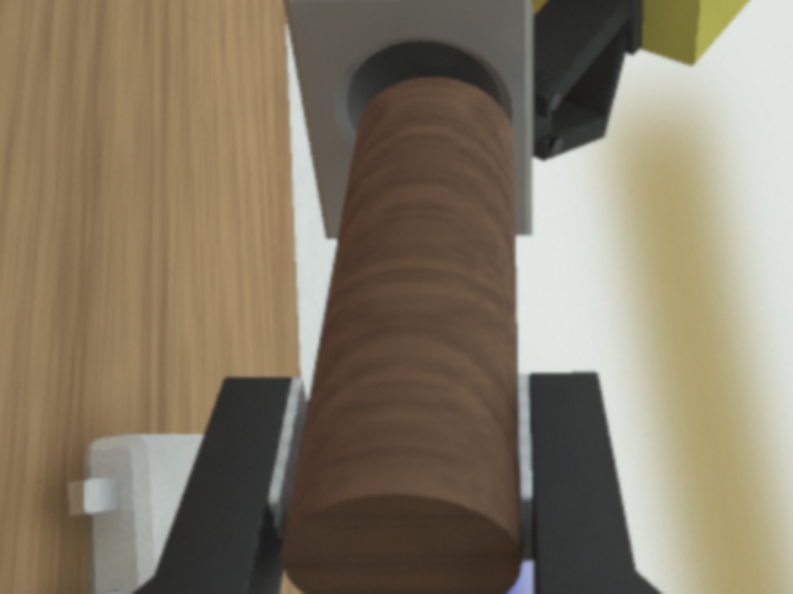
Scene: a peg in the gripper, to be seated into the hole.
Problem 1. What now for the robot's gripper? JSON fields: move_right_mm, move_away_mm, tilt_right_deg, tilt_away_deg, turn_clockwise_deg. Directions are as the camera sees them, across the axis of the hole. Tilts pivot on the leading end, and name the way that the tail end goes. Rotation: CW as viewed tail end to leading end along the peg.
{"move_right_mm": -2.6, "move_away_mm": 0.7, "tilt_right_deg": 0, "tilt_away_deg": 0, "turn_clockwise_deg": 0}
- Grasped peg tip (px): x=435, y=143
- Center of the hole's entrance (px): x=423, y=113
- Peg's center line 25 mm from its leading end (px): x=427, y=239
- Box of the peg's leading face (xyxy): [356, 77, 513, 203]
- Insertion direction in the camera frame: [0.00, -0.64, 0.77]
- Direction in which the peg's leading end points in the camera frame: [0.00, -0.64, 0.77]
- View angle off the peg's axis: 37°
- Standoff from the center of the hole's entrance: 9 mm
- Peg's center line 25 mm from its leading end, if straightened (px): x=427, y=240
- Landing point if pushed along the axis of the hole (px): x=437, y=111
